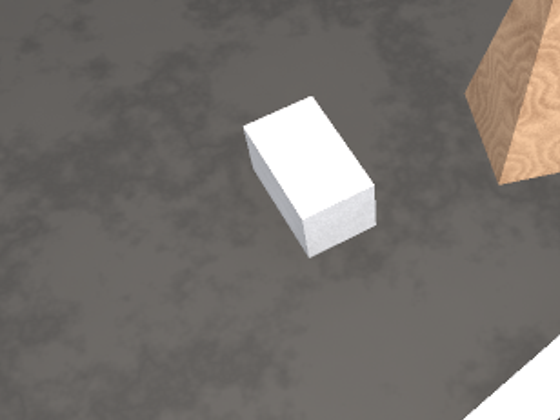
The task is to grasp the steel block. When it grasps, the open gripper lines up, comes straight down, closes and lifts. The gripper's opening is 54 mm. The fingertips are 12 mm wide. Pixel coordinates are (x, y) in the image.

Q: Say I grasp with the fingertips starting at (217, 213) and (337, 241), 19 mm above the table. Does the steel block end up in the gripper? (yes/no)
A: no
